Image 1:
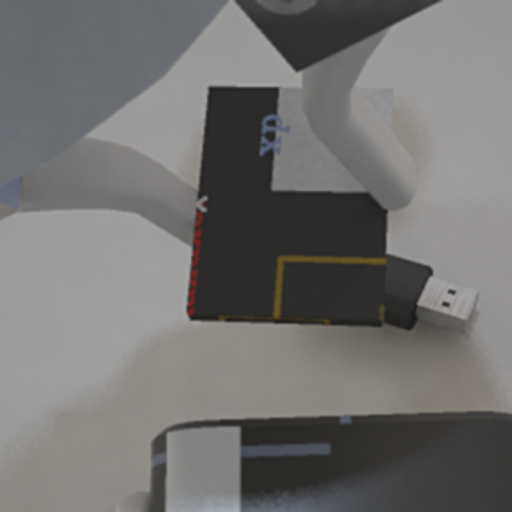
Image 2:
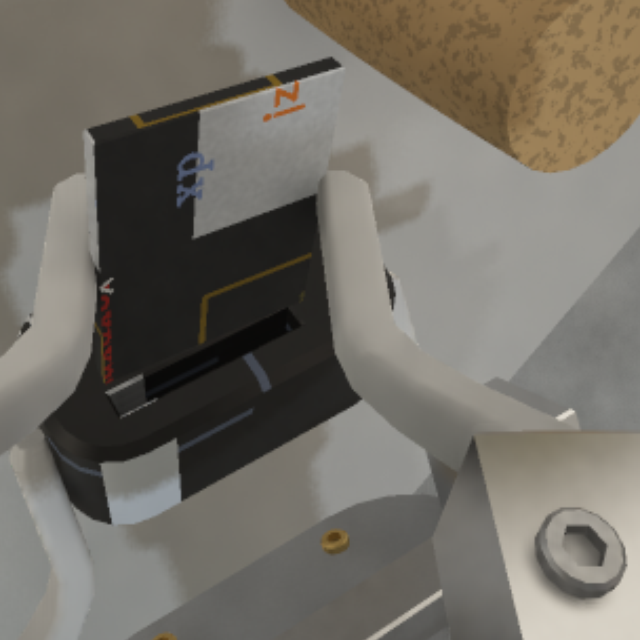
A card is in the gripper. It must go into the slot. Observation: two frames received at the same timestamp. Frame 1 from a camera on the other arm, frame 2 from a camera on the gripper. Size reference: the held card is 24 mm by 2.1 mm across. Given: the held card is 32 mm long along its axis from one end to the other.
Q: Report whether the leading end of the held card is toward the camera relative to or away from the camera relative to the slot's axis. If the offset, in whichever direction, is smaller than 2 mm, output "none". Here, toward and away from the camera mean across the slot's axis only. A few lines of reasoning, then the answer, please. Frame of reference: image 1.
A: Image 1: leading end at (284, 321), slot at (311, 427)
Image 2: leading end at (204, 334), slot at (208, 357)
Let g be the gap along the axis, d the offset away from image 1's camera, and s the offset to the right in image 1
s ≈ -3.1 mm
In image 1 it looks 13.0 mm out along the axis: 0.97 g - 0.24 d = 13.0
In image 2 it looks 2.4 mm out along the axis: 0.54 g + 0.71 d + 0.45 s = 2.4
Solving: g = 12.4 mm, d = -4.1 mm
So: Toward
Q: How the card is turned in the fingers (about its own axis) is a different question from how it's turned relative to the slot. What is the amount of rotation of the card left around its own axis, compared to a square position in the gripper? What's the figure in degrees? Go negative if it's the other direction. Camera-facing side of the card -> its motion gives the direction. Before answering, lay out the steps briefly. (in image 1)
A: Across its leading end, its midline runs from (187, 318) to (383, 324)
Square in the fingers, that would run from (209, 337) to (372, 302)
So it's rolled about 29° right
So: -29
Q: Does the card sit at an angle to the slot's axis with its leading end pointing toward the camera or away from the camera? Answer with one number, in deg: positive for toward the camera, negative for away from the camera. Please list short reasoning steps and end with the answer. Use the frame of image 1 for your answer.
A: Leading end at (284, 321)
30 mm back along its center line: (299, 105)
If it were straight, that would be at (281, 102)
The difference has a component of 2.3 px away from the camera
At about 5.54 px/mm, that's 2.3 / 5.54 = 0.4 mm
Its tail end leans asin(0.4 / 30) = 1° that way, so its leading end points toward the camera
So: 1
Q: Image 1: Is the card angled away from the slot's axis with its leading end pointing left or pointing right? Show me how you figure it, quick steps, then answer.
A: Leading end at (284, 321)
30 mm back along its center line: (299, 105)
If it were straight, that would be at (281, 102)
The difference has a component of 18.5 px right
At about 7.7 px/mm, that's 18.5 / 7.7 = 2.4 mm
Its tail end leans asin(2.4 / 30) = 5° that way, so its leading end points left
So: Left
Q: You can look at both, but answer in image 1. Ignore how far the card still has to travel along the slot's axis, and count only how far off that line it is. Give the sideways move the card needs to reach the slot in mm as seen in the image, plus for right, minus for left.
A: +3.1 mm
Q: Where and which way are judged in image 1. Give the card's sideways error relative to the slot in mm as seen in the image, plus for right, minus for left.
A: -3.1 mm
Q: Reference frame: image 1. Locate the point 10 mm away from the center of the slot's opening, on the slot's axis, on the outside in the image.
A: (310, 351)
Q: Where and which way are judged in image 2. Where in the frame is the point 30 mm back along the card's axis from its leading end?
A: (220, 114)
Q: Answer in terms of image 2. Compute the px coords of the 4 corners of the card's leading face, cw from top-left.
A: (96, 369), (292, 288), (302, 301), (105, 385)
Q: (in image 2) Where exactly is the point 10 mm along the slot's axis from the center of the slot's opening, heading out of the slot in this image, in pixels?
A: (207, 308)
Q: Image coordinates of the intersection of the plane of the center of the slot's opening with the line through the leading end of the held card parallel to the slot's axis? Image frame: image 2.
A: (205, 395)
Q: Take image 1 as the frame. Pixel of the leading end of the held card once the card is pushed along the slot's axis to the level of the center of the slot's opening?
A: (286, 419)
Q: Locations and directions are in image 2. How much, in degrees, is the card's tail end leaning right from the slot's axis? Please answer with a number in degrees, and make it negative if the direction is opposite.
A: 3
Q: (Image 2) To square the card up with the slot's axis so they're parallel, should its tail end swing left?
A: Yes
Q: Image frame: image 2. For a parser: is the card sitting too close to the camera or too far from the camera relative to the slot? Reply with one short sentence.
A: It is too close to the camera.
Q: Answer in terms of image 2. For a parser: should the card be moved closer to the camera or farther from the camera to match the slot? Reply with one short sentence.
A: It should be moved farther from the camera.
